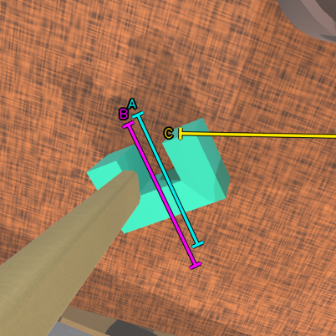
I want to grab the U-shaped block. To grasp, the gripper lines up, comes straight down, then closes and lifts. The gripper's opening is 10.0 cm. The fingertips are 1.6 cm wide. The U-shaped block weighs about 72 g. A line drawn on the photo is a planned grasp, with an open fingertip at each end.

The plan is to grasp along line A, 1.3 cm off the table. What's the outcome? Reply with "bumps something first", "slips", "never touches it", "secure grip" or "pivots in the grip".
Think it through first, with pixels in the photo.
Open fingertips: [137, 114] and [197, 244]
Way in: clear.
The fingers overlap it by 1.8 cm from their tips.
Width at the pads: 2.0 cm
Once gripped, the pads press on it head-on.
Weight: about 72 g
Center of mass: [166, 179], 1.0 cm horizontally from the middle of where it's gripped
The pads can hold that.
Answer: secure grip
